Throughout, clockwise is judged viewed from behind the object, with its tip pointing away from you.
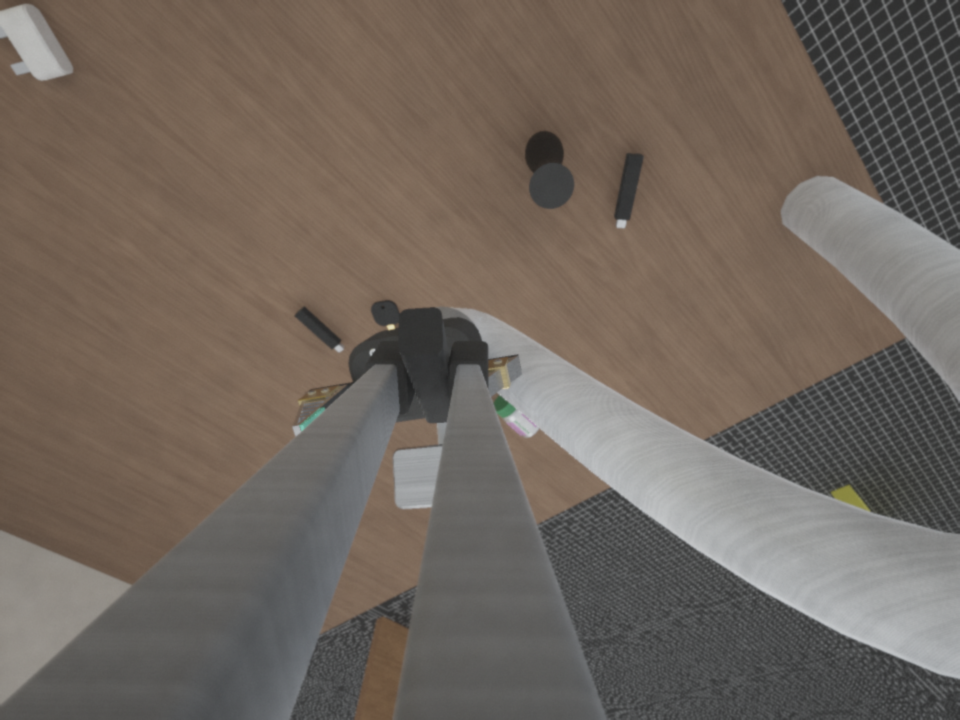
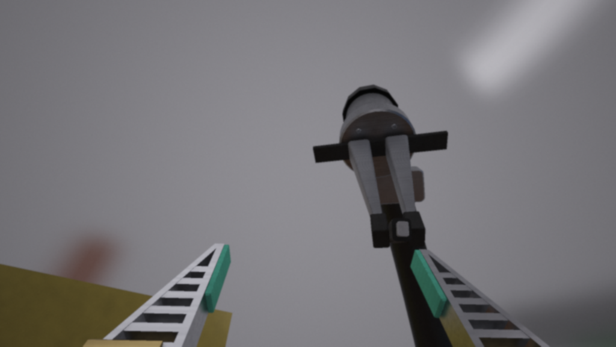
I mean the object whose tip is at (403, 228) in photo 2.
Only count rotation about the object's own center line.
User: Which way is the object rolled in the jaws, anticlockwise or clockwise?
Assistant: Anticlockwise

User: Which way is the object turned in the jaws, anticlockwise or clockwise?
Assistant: Anticlockwise
